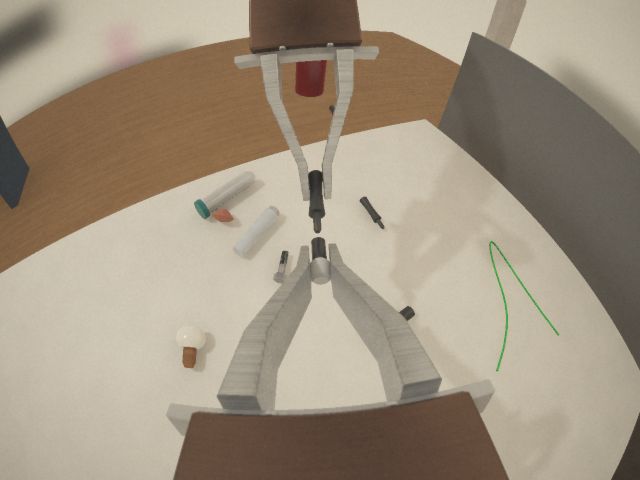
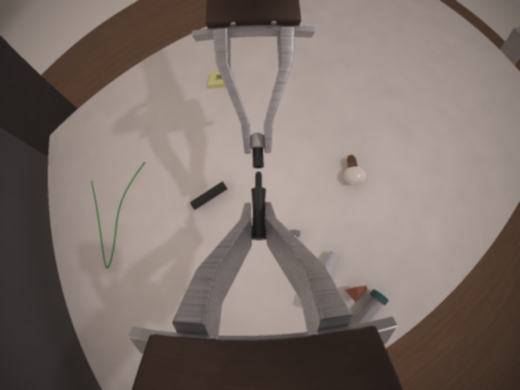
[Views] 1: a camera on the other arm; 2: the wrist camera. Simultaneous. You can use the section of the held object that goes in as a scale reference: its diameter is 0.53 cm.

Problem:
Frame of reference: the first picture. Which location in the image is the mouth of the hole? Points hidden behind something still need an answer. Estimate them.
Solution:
(318, 241)
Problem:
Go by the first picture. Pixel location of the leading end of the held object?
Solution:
(317, 232)
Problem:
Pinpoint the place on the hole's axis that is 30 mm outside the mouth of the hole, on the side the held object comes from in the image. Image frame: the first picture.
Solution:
(315, 208)
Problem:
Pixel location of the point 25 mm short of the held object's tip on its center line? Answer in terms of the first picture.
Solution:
(316, 202)
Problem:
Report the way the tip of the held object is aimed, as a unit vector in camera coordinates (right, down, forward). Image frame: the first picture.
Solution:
[0.03, 0.83, -0.55]
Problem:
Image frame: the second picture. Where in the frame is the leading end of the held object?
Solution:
(258, 172)
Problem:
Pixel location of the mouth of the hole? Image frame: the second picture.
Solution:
(258, 166)
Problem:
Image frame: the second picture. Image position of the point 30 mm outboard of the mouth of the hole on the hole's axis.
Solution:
(259, 202)
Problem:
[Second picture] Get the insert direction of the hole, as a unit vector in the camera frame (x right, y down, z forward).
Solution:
[-0.04, -0.97, 0.24]
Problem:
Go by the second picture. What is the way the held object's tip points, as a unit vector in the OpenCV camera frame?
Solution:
[0.00, -0.94, 0.33]
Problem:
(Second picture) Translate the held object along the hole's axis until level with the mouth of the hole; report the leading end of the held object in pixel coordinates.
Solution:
(258, 165)
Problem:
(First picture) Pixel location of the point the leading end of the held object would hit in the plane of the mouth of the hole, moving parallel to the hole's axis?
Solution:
(318, 238)
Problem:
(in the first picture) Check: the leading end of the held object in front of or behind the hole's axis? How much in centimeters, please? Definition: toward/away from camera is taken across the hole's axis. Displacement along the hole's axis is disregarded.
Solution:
0.3 cm in front
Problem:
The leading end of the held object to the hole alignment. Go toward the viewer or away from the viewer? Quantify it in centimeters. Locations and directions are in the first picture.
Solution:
0.3 cm away
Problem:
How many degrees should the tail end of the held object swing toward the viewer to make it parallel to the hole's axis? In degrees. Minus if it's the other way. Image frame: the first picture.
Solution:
-6
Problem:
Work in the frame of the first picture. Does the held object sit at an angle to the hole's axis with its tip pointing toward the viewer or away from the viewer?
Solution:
Away
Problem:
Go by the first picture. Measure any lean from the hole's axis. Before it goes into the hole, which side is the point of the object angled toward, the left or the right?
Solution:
It's angled toward the left.
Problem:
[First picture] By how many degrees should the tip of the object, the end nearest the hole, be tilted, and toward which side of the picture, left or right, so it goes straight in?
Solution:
2° to the right
